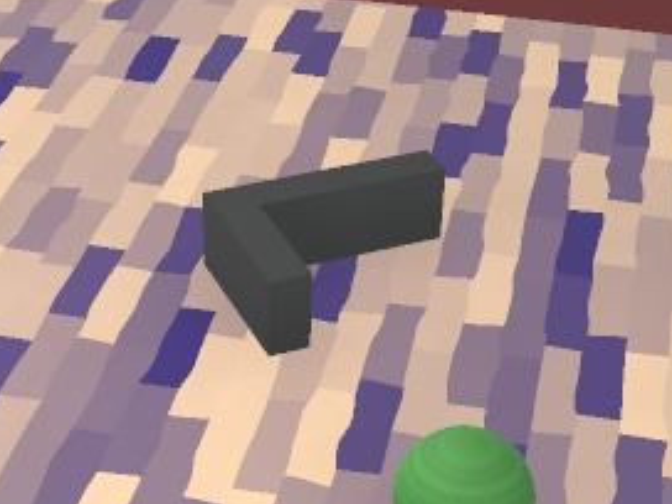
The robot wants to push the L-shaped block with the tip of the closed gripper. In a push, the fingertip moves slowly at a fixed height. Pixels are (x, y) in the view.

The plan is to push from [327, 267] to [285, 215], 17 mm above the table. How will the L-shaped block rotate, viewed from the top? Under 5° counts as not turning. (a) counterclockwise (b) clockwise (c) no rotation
c

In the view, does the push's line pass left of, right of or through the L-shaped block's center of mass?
Through it

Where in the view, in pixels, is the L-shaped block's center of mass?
[304, 237]
